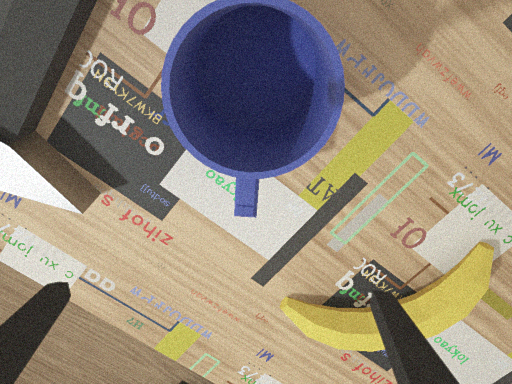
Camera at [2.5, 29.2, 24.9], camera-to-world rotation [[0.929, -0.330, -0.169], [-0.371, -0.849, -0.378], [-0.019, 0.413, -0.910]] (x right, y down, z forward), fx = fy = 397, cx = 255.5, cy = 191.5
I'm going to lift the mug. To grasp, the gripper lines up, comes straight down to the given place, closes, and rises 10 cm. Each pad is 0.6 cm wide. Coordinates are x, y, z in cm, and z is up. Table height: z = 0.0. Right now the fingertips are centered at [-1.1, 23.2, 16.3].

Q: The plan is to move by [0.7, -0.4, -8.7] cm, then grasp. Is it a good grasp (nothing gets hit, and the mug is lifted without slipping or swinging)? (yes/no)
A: no

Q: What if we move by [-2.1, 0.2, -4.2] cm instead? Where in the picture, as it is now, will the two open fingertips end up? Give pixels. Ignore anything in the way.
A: [68, 230] and [287, 236]

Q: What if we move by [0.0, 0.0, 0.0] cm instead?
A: [68, 289] and [369, 297]
